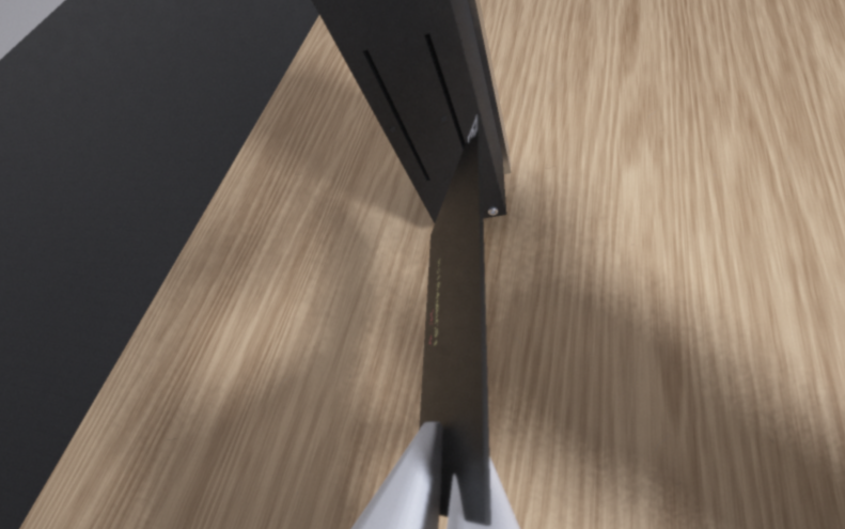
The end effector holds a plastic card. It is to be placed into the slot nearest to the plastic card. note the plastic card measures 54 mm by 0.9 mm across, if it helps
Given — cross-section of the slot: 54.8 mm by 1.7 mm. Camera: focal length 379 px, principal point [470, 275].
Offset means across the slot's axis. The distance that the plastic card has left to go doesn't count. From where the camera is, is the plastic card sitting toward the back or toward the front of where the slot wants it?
back
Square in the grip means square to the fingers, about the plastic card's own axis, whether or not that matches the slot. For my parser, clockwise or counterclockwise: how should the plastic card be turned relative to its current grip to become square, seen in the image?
counterclockwise
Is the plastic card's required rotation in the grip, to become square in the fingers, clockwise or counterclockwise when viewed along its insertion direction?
Counterclockwise
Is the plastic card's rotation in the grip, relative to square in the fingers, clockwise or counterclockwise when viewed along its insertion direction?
Clockwise
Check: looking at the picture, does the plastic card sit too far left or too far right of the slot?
Too far left
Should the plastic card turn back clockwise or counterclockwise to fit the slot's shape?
counterclockwise
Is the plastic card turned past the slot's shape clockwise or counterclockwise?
clockwise
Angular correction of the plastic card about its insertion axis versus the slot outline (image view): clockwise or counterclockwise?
counterclockwise
